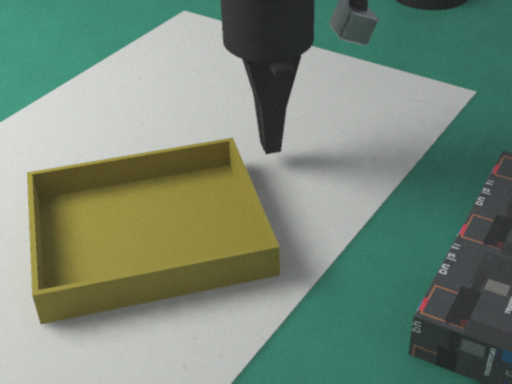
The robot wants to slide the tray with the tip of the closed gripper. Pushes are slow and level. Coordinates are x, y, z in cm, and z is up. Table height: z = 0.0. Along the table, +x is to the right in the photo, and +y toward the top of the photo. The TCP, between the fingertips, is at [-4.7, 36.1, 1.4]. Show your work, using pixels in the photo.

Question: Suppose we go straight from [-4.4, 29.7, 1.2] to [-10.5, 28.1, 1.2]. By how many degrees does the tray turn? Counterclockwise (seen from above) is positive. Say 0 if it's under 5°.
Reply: Center of mass: [147, 227]
Path: [276, 199] to [193, 214]
The line of the push goes through the center of mass.
That leaves almost no lever to turn it.
Answer: 0
